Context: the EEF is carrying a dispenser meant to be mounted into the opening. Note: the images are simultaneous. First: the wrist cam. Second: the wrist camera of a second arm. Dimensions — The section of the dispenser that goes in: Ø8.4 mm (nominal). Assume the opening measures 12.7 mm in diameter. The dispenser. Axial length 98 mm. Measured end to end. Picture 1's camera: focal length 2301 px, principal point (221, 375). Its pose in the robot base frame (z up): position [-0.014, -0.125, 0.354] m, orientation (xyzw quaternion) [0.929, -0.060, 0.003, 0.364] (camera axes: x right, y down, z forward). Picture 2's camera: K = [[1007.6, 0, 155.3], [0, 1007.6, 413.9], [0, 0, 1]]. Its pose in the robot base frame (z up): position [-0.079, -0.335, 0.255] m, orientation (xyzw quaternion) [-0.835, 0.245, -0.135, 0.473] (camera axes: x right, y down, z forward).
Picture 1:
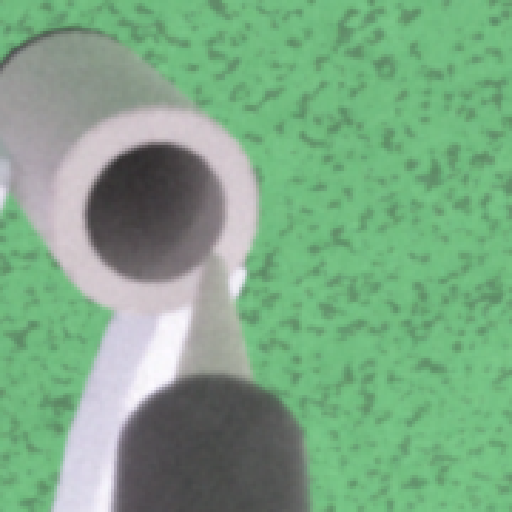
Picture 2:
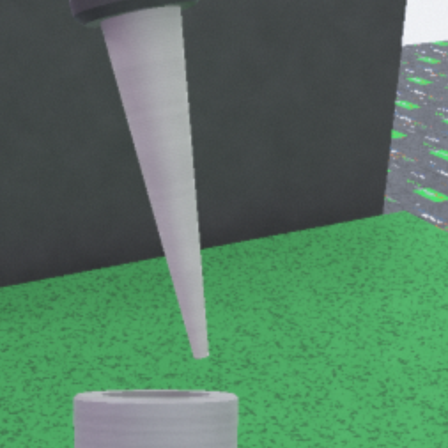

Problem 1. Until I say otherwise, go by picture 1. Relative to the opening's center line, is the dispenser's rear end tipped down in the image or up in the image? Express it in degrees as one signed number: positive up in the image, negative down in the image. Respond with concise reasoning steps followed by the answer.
Tip at (214, 261)
30 mm back along its center line: (212, 413)
If it were straight, that would be at (312, 367)
The difference has a component of 43.3 px down in the image
At about 12.75 px/mm, that's 43.3 / 12.75 = 3.4 mm
Its rear end leans asin(3.4 / 30) = 7° that way, so its tip points up in the image
Answer: -7
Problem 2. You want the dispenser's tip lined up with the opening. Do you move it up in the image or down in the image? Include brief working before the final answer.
Tip at (214, 261), opening at (156, 213)
Gap along the axis ≈ 4.4 mm
Pushed straight in, it lands at (202, 248)
Its miss has a component of 38.2 px down in the image
Scale that way ≈ 11.08 px/mm
Offset = 38.2 / 11.08 = 3.4 mm
Answer: Up
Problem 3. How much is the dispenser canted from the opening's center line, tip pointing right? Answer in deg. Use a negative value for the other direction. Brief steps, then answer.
Tip at (214, 261)
30 mm back along its center line: (212, 413)
If it were straight, that would be at (312, 367)
The difference has a component of 96.4 px left
At about 13.05 px/mm, that's 96.4 / 13.05 = 7.4 mm
Its rear end leans asin(7.4 / 30) = 14° that way, so its tip points right
Answer: 14
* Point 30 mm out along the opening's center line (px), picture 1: (243, 310)
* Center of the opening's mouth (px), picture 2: (155, 394)
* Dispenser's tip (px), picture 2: (201, 356)
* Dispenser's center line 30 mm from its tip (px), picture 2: (152, 82)
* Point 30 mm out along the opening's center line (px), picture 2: (155, 128)
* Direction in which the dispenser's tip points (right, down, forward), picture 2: [0.18, 0.94, 0.28]
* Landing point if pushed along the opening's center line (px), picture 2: (201, 395)
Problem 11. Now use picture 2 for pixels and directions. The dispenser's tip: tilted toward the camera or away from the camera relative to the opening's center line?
Away
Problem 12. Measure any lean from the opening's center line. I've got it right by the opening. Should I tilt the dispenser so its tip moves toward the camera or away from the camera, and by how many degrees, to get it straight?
Tip toward the camera, 12°
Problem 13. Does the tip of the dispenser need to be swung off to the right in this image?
No.
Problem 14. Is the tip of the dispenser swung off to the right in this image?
Yes.
